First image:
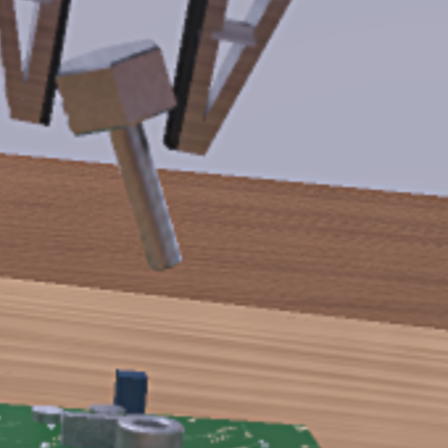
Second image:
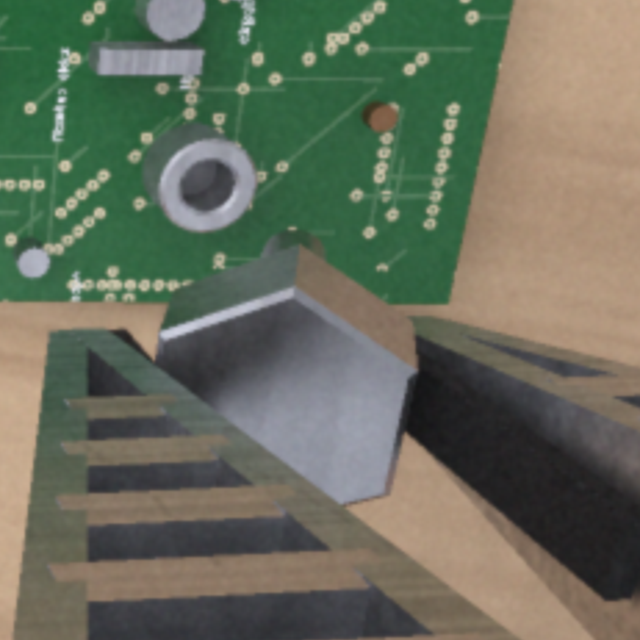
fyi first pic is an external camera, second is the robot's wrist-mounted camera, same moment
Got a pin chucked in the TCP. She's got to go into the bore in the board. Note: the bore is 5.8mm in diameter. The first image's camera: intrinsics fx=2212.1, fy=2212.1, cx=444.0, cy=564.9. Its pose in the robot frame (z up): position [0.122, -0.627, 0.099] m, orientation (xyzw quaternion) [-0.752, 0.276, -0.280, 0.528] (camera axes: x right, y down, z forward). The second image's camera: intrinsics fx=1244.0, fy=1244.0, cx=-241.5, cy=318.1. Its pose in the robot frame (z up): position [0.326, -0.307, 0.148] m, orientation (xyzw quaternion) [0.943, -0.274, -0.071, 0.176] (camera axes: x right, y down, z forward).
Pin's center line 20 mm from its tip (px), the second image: x=282, y=341

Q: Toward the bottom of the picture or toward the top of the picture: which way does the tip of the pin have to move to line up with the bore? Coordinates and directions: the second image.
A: Down
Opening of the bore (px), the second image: x=209, y=187

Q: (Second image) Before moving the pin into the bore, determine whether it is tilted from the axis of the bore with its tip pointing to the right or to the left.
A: Right
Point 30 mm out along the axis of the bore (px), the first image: x=168, y=234
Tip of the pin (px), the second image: x=293, y=256
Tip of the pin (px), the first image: x=166, y=265
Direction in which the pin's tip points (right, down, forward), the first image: [0.23, 0.89, 0.39]
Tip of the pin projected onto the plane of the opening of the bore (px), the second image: x=210, y=181
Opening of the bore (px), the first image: x=150, y=422

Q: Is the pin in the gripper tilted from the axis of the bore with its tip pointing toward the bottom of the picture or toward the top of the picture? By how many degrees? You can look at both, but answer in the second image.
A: 2° up

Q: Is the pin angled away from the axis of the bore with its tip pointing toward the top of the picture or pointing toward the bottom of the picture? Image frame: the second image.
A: Up
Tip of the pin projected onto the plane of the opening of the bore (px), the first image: x=151, y=421
